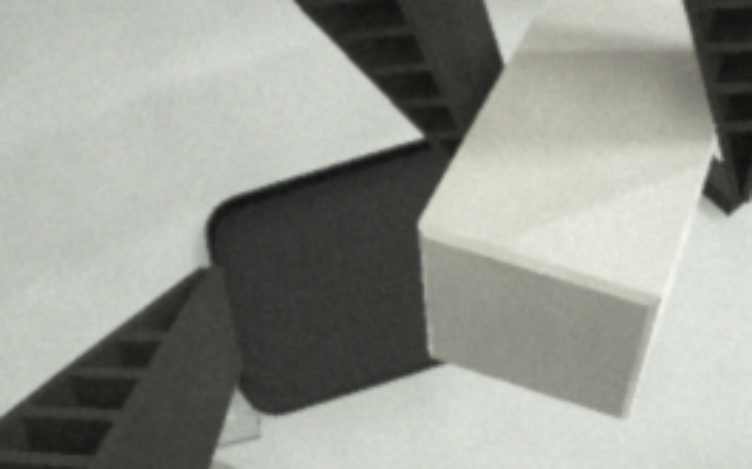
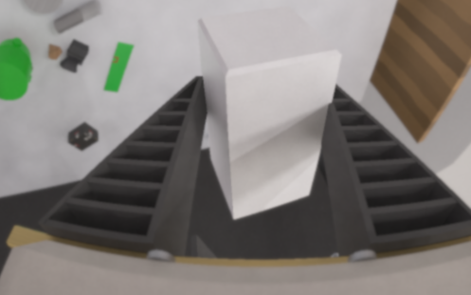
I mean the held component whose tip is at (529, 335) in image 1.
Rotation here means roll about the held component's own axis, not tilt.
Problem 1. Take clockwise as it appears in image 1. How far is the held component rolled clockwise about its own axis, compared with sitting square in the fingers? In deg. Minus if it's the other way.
21.5

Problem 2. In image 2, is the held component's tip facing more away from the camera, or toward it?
away

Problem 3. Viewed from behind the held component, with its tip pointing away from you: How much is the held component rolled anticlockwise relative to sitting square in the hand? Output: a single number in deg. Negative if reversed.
21.5
